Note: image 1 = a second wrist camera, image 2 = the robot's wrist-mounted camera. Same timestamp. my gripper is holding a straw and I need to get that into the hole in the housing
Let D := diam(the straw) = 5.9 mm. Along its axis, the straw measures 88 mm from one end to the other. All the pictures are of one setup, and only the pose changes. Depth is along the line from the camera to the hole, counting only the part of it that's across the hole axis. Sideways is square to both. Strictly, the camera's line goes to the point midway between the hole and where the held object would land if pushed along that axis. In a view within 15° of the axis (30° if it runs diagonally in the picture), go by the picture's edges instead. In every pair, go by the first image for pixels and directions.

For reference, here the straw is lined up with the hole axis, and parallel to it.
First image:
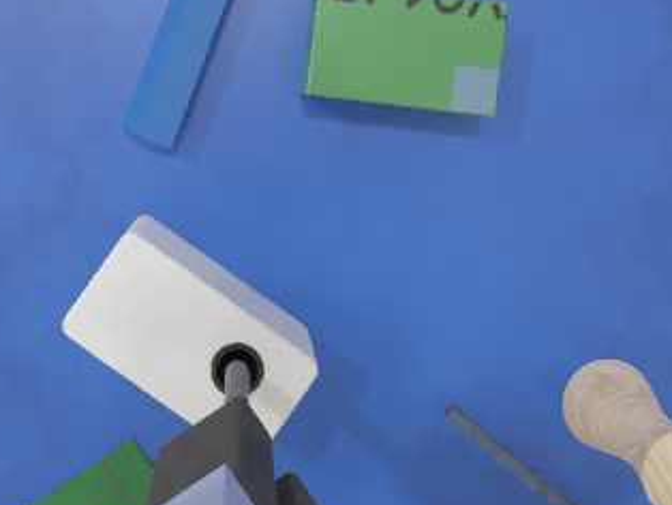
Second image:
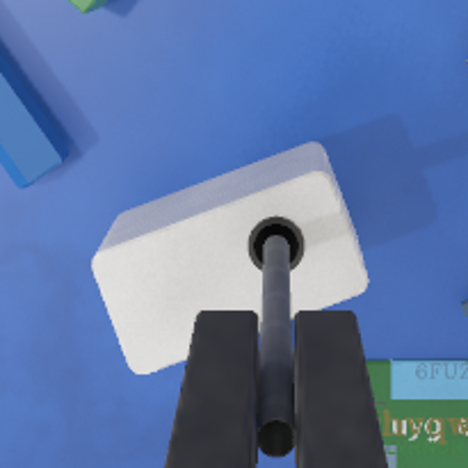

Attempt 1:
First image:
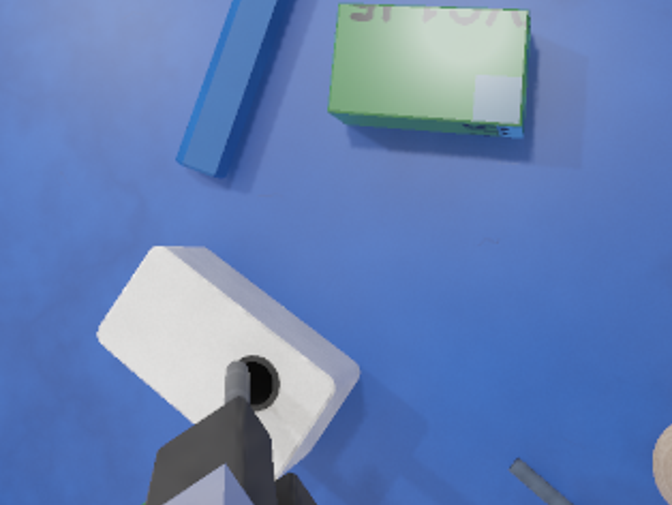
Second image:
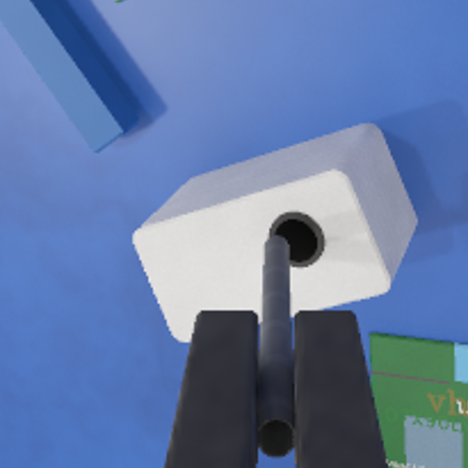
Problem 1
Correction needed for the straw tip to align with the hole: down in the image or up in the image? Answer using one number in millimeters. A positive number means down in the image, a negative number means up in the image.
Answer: 4.0
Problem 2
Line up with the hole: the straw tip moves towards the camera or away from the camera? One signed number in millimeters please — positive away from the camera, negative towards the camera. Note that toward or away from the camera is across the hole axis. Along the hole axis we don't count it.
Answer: -2.2

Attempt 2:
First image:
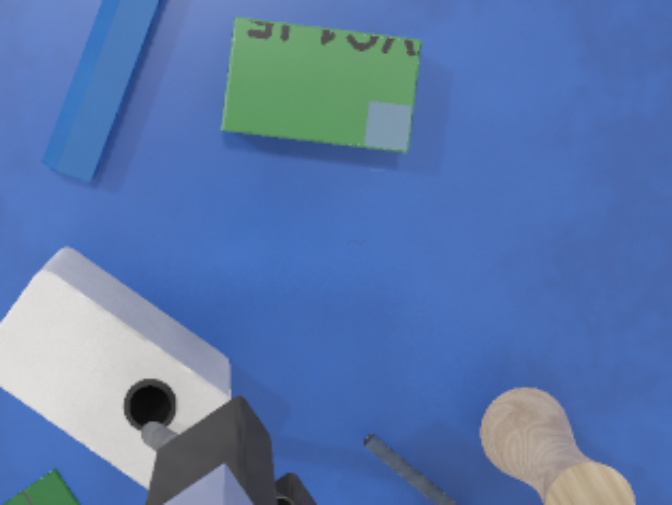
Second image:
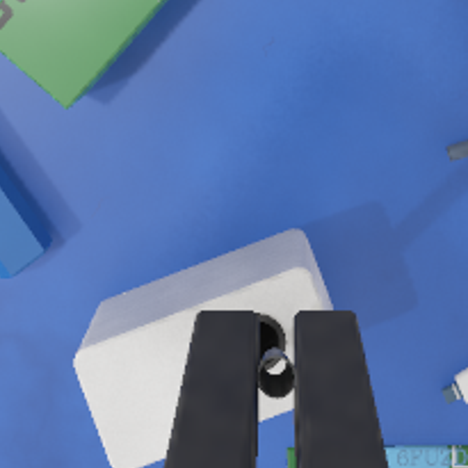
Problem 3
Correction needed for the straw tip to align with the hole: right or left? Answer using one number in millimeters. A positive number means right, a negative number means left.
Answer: -2.1
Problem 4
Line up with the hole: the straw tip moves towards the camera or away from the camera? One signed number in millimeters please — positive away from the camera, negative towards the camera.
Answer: -3.6

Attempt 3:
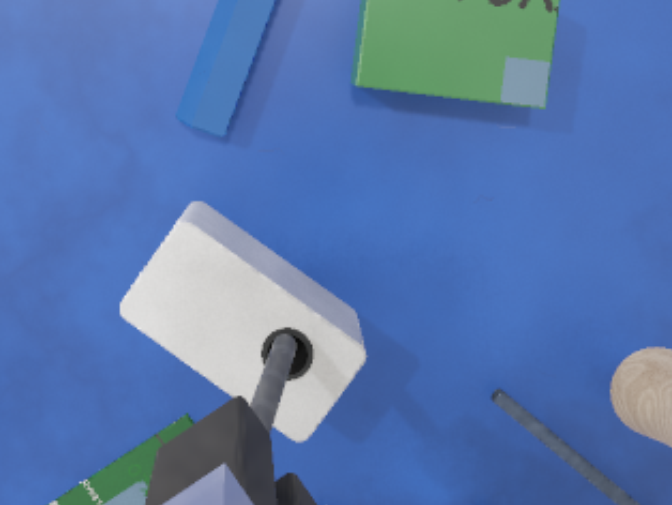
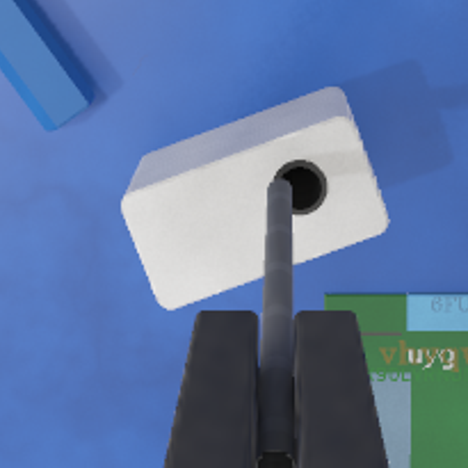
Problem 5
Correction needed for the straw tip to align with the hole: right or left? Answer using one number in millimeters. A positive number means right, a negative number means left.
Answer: 0.7
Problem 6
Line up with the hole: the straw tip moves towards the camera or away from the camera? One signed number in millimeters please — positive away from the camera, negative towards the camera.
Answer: 5.6

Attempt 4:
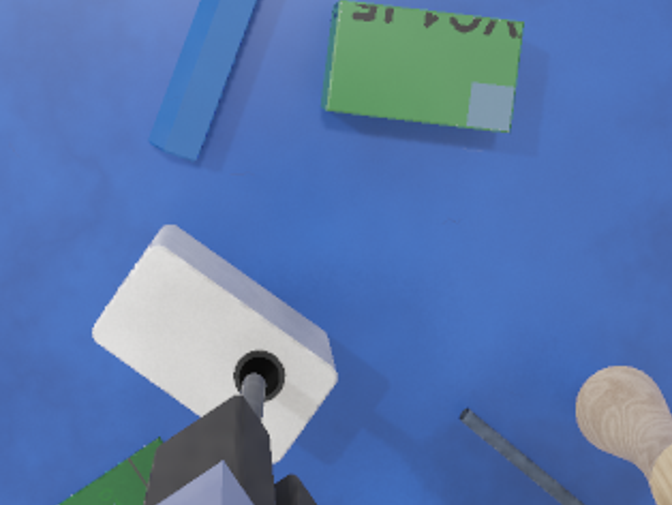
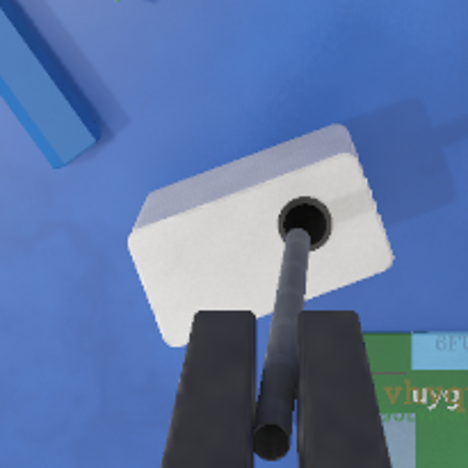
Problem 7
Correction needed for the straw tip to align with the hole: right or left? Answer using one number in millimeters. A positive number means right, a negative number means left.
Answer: 1.3
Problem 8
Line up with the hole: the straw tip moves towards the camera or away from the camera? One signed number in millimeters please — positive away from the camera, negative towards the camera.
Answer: 1.6

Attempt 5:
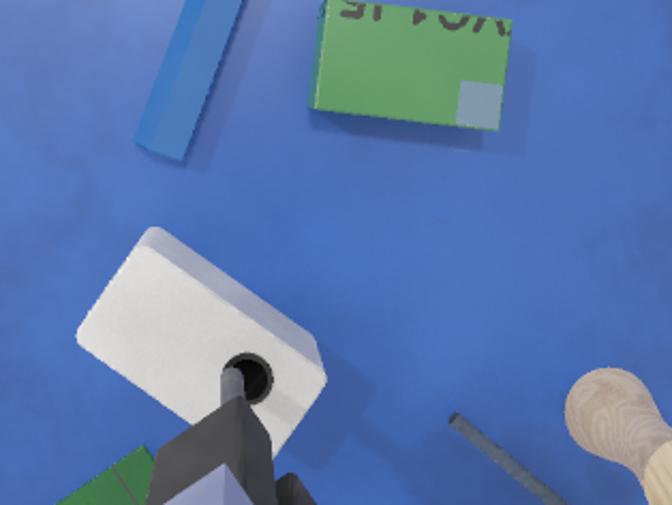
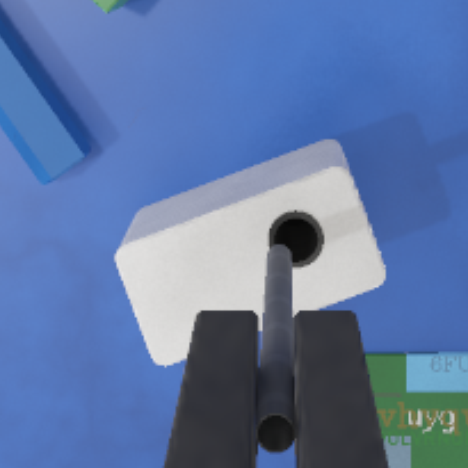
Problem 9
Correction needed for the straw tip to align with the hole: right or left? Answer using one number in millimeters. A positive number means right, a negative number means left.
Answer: 4.0
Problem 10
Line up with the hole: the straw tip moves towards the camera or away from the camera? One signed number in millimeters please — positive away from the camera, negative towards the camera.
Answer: 2.3
